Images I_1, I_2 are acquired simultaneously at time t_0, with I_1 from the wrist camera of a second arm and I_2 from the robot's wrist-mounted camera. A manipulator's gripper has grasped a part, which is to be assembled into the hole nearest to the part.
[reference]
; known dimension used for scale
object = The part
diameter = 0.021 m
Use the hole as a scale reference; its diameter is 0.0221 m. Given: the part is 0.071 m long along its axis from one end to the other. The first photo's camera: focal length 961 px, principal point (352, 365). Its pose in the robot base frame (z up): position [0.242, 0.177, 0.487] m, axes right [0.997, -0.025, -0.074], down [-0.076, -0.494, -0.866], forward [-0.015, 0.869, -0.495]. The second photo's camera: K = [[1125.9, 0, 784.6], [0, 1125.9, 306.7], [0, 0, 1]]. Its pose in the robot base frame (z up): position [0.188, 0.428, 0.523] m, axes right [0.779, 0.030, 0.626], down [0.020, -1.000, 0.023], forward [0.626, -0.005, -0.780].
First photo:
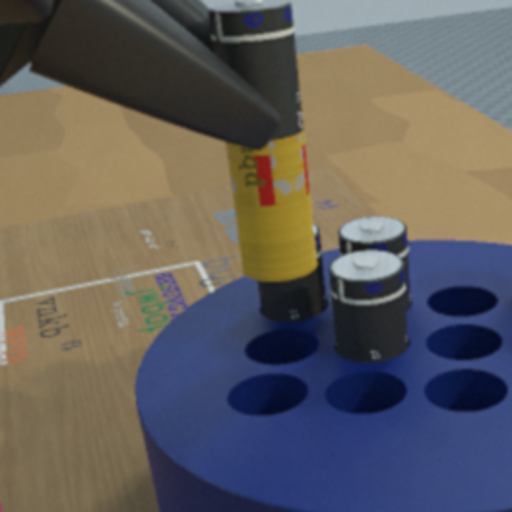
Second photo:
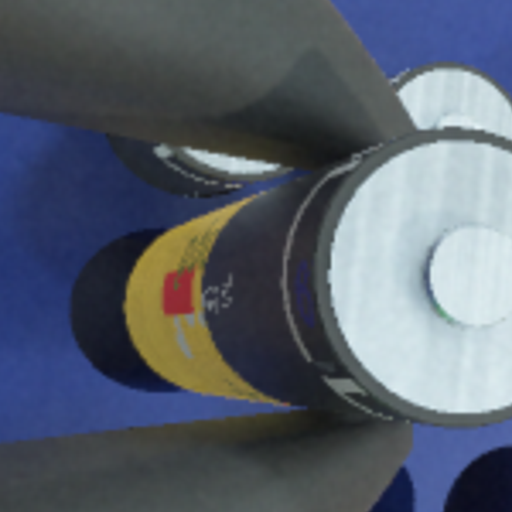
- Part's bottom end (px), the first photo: (279, 268)
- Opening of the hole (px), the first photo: (282, 346)
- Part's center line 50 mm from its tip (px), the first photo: (259, 87)
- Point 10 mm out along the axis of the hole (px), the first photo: (278, 316)
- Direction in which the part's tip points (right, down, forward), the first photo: [0.07, 0.89, 0.45]
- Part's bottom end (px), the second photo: (226, 306)
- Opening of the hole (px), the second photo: (166, 310)
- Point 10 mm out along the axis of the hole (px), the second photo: (182, 312)
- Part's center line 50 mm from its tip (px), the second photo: (371, 288)
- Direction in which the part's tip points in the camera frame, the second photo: [-0.63, 0.03, 0.78]
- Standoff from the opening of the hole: 24.3 mm
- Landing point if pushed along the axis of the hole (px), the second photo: (183, 302)
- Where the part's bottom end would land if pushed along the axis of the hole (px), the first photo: (289, 344)
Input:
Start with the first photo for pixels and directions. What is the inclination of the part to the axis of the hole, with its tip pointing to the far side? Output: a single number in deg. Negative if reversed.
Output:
-3
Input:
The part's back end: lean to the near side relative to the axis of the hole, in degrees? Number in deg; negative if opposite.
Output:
-3
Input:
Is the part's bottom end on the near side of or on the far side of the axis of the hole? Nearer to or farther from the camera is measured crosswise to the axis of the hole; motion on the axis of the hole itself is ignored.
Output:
Far side
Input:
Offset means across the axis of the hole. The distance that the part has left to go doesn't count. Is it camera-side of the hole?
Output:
No.
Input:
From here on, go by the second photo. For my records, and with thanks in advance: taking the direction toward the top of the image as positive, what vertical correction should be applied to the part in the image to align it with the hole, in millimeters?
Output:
-1.1 mm
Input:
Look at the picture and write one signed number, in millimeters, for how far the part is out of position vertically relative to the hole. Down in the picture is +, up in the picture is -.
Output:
-1.1 mm
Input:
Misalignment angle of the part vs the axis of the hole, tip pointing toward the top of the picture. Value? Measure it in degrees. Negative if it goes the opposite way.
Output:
-3
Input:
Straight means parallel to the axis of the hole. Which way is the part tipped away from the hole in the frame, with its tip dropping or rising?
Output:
dropping
